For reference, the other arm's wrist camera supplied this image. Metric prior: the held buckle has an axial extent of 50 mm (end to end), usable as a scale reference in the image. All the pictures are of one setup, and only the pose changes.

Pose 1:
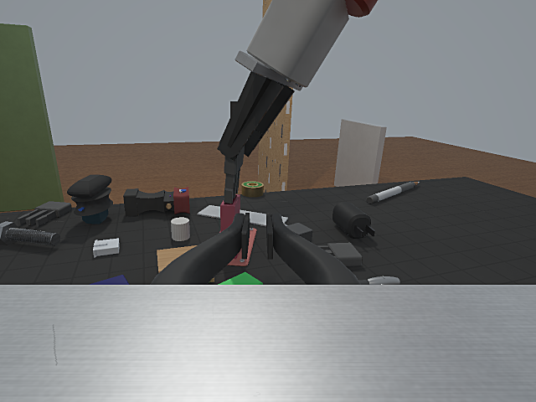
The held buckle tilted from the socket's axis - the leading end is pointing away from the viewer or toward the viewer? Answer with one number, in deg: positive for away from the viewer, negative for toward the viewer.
8
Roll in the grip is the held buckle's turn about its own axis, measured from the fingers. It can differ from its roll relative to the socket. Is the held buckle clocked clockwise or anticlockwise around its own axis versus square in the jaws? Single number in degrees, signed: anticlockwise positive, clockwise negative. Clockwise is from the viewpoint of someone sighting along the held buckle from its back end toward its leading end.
10
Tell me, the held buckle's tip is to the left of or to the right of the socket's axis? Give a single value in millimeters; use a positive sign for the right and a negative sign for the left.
0.1
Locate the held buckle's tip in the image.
x=230, y=197
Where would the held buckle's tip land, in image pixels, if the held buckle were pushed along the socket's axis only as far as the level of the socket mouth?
x=230, y=199
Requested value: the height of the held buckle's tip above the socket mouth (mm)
2.1 mm

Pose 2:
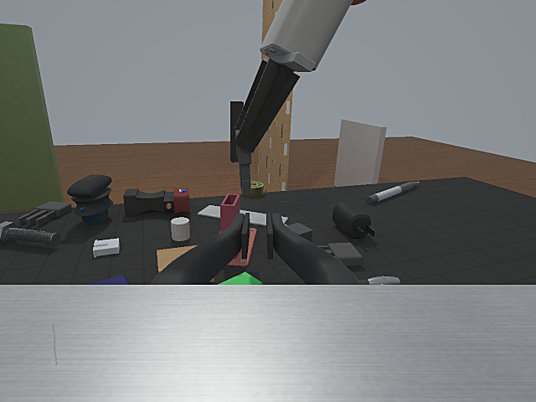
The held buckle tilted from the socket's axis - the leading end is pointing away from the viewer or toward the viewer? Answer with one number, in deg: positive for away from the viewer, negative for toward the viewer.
2
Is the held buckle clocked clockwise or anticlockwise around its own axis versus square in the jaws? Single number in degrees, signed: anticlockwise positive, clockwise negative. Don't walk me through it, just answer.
0
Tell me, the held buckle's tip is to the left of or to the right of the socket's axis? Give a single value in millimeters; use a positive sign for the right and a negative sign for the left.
12.9
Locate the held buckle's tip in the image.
x=245, y=190
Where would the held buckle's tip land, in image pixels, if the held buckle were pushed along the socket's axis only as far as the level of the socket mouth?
x=245, y=200
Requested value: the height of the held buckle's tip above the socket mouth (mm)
9.1 mm

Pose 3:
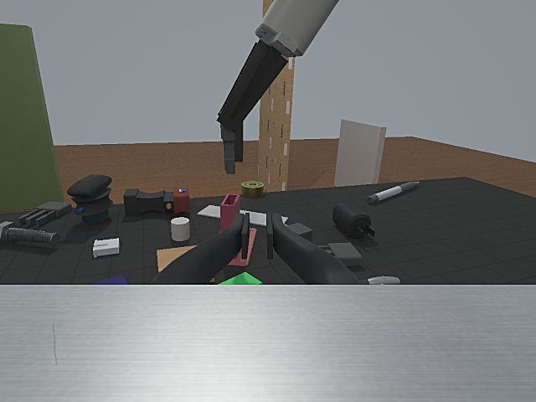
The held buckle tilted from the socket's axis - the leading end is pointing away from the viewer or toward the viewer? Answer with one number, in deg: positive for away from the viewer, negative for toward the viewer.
-4
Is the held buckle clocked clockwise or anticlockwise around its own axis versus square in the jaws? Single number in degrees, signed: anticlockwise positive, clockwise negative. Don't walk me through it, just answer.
5
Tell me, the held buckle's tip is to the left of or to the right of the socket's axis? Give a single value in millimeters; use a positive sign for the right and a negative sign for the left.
-0.6
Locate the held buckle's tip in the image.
x=230, y=171
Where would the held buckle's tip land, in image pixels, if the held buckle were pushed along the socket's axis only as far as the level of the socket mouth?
x=230, y=198
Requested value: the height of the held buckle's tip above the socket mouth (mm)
24.5 mm

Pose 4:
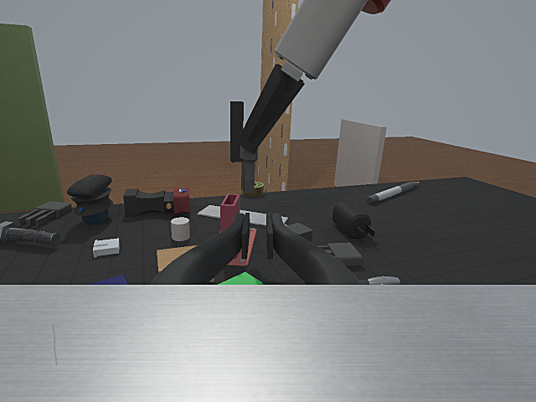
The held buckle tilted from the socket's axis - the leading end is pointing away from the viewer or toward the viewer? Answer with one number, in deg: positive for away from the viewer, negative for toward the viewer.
-9
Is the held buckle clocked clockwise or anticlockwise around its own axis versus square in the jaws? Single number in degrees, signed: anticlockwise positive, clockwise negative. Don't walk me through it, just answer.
18
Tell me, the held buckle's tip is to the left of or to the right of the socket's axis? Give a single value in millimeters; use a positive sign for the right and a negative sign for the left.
14.3
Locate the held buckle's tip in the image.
x=247, y=191
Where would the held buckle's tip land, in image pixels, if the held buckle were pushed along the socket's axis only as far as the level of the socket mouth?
x=247, y=199
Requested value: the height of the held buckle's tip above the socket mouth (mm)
8.2 mm

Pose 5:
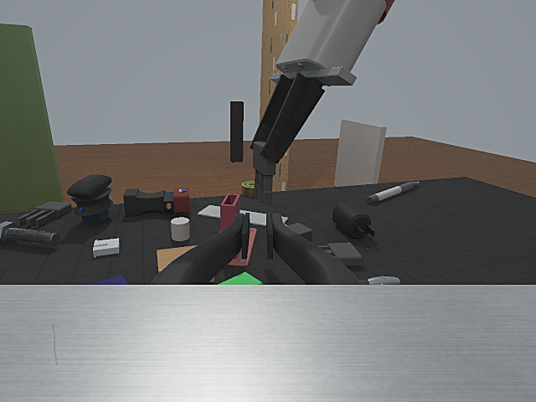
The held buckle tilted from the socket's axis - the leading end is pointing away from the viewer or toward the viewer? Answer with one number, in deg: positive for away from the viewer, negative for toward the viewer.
0
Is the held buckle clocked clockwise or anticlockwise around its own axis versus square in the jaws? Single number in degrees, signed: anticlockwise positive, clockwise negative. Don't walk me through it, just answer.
5
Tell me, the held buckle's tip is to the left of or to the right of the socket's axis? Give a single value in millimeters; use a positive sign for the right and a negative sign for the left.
27.9
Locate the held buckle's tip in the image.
x=262, y=201
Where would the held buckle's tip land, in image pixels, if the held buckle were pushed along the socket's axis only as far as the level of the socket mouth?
x=262, y=201
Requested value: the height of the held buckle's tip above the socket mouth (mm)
0.1 mm
